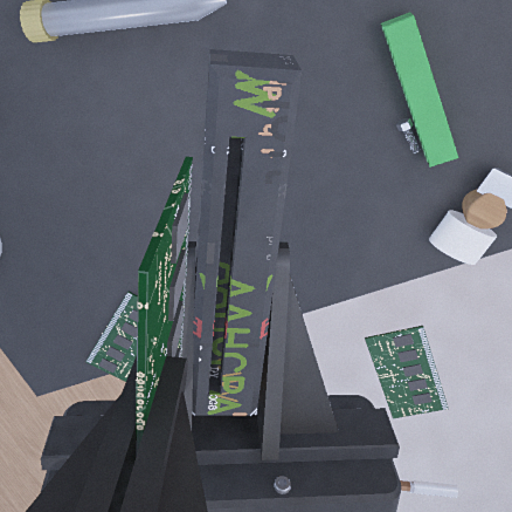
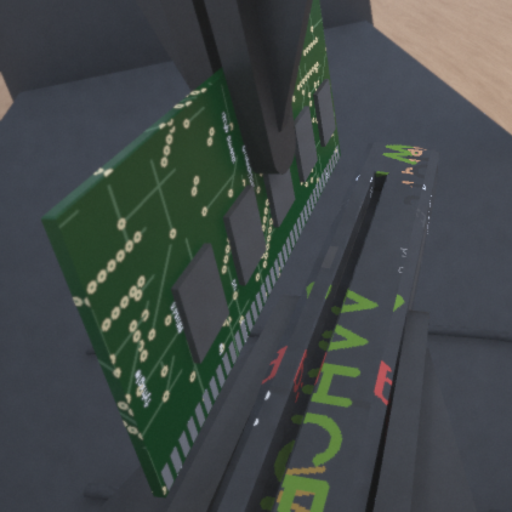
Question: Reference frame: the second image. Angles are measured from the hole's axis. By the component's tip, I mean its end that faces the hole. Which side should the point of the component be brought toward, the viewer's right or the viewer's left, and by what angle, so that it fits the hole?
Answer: The viewer's left, 7°

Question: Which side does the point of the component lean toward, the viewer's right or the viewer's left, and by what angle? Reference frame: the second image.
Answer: The viewer's right, 7°

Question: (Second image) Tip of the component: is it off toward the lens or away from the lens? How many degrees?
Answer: Toward the lens, 3°

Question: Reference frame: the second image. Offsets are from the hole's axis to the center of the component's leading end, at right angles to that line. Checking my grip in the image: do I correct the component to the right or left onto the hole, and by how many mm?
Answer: Right, 11 mm

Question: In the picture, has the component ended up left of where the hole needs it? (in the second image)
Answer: Yes
